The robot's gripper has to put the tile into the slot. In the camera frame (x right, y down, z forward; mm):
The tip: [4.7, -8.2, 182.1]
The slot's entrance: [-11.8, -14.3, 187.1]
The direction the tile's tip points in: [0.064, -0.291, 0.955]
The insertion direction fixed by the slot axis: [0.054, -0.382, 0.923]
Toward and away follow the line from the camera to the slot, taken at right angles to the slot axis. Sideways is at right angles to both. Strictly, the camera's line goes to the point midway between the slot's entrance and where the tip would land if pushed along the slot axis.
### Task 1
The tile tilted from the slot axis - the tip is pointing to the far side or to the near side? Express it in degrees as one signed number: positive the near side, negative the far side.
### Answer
-5

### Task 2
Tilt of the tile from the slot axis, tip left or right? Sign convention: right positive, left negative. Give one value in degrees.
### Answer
+2

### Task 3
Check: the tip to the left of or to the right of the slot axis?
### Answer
Right
